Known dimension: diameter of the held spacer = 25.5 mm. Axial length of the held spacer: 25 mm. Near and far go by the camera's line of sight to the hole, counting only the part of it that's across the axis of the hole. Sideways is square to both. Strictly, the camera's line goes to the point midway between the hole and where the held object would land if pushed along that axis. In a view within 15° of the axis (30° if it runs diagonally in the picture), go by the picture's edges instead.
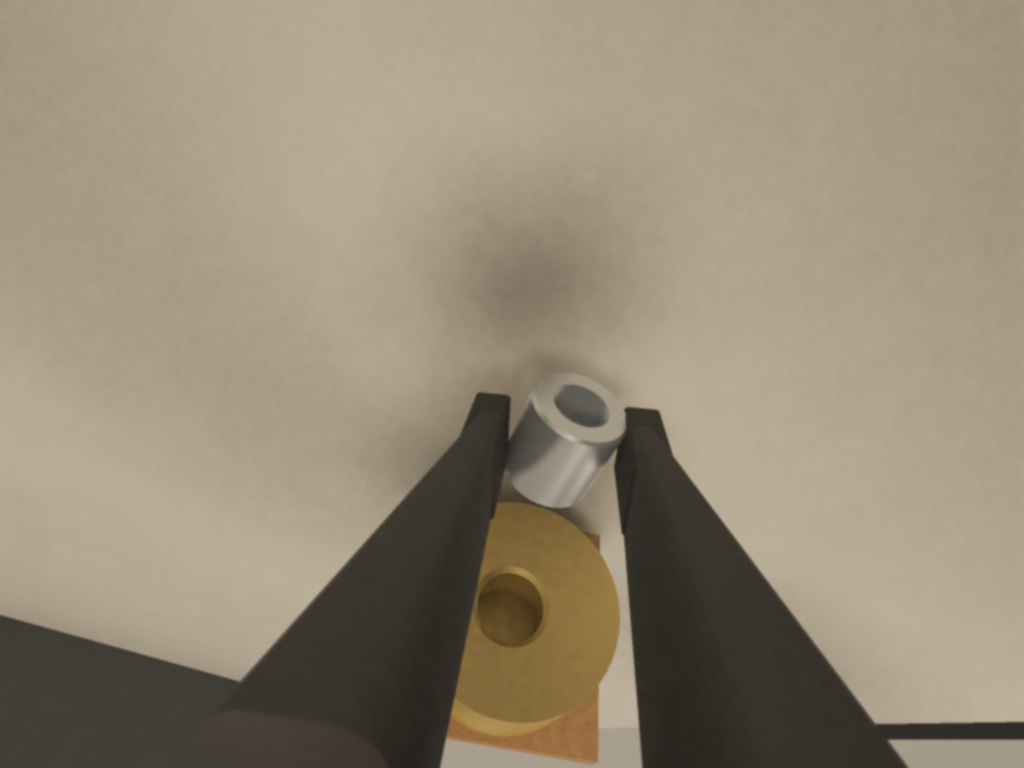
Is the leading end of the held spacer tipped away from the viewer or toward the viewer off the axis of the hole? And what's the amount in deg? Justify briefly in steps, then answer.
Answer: Leading end at [546, 468]
20 mm back along its center line: [573, 419]
If it were straight, that would be at [564, 426]
The difference has a component of 10.9 px away from the viewer
At about 3.05 px/mm, that's 10.9 / 3.05 = 3.6 mm
Its back end leans asin(3.6 / 20) = 10° that way, so its leading end points toward the viewer
Answer: 10° toward

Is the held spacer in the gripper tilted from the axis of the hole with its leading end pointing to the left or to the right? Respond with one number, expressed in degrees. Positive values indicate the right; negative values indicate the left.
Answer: -4

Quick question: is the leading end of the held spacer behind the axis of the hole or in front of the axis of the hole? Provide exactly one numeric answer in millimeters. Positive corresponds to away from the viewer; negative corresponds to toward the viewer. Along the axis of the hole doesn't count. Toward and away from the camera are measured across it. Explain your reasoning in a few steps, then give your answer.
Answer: Leading end at [546, 468], hole at [511, 604]
Gap along the axis ≈ 82.3 mm
Pushed straight in, it lands at [501, 575]
Its miss has a component of 21.1 px away from the viewer
Scale that way ≈ 2.53 px/mm
Offset = 21.1 / 2.53 = 8.3 mm
Answer: 8.3

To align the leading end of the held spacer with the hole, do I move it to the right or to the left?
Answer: right
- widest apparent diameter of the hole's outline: 71 px
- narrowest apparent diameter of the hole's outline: 66 px
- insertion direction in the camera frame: [-0.17, 0.65, 0.74]
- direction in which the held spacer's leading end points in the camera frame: [-0.30, 0.72, 0.62]
